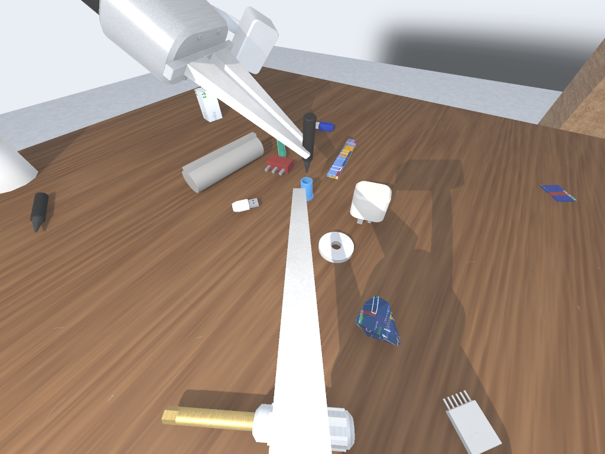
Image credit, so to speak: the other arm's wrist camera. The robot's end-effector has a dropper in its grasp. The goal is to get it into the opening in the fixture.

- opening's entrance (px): (306, 180)
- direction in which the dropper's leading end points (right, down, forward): [-0.02, 0.47, 0.88]
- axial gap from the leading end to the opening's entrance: 1.32 cm
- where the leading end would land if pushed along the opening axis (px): (306, 181)
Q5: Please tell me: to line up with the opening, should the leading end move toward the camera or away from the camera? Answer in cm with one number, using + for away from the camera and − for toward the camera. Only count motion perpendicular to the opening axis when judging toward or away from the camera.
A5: 0.09
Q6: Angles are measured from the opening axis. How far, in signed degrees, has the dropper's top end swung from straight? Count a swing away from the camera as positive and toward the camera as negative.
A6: -13°
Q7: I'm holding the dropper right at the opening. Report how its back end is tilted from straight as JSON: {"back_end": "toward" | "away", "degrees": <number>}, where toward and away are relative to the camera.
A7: {"back_end": "toward", "degrees": 13}
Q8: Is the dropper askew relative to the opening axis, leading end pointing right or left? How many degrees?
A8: 2° left
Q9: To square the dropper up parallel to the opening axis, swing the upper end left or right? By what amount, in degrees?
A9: 2° left
